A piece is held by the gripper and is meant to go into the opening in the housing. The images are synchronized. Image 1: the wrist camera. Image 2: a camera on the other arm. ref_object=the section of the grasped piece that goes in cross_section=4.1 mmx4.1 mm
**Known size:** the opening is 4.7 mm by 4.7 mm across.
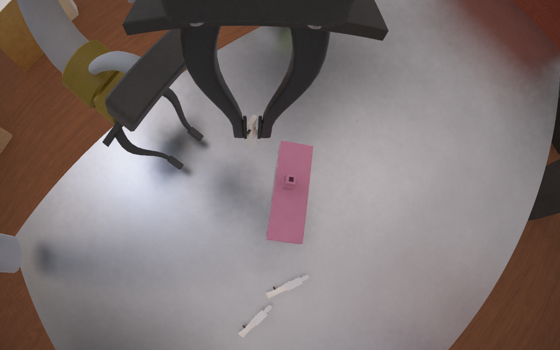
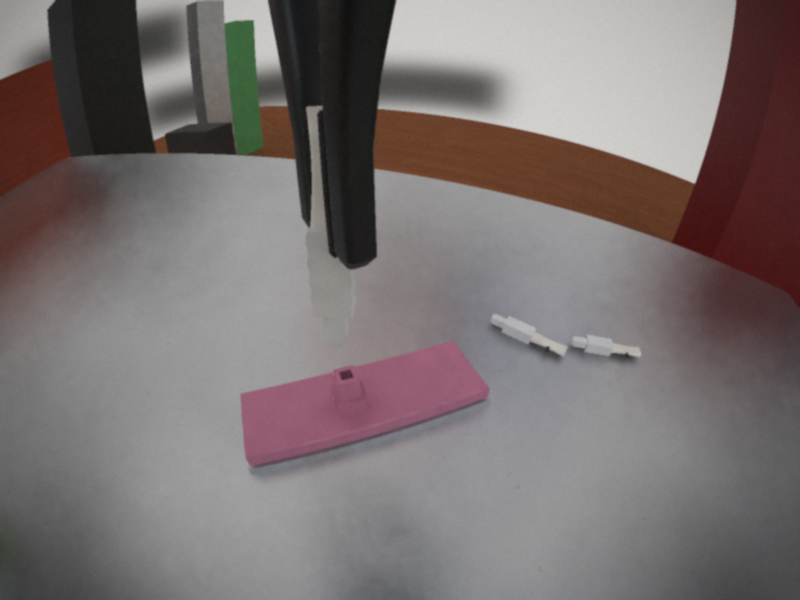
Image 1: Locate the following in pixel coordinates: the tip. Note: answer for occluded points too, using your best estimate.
(252,145)

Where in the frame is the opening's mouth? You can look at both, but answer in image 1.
(291,179)

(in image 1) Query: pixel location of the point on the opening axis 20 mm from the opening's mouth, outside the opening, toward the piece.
(294,173)

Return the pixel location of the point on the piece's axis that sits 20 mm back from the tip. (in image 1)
(252,135)

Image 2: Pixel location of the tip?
(337,342)

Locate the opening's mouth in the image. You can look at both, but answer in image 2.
(346,374)

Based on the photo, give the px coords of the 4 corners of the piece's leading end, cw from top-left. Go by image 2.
(332,337), (344,338), (343,346), (330,345)

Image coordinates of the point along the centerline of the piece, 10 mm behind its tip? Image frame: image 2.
(334,301)

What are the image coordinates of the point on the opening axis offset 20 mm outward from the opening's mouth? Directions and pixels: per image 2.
(340,333)

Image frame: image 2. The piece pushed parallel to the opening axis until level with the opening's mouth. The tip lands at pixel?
(358,463)

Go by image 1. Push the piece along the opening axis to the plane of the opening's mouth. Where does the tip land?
(252,166)

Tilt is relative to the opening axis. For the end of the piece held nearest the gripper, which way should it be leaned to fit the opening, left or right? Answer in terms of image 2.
left

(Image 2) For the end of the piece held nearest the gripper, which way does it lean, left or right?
right

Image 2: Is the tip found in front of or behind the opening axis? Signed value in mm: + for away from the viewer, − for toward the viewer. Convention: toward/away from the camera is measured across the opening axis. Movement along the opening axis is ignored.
-39.1

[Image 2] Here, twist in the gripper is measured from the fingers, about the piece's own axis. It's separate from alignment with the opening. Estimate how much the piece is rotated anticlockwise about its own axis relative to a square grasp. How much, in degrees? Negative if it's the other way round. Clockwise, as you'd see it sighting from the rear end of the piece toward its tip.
-31

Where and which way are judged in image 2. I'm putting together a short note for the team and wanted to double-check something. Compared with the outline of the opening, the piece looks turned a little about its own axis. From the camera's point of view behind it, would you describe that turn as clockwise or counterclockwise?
Clockwise

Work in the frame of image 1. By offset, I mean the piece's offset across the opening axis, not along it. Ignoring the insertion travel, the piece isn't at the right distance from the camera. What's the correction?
Bring it closer to the camera.

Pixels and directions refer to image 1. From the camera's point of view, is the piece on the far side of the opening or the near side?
The far side
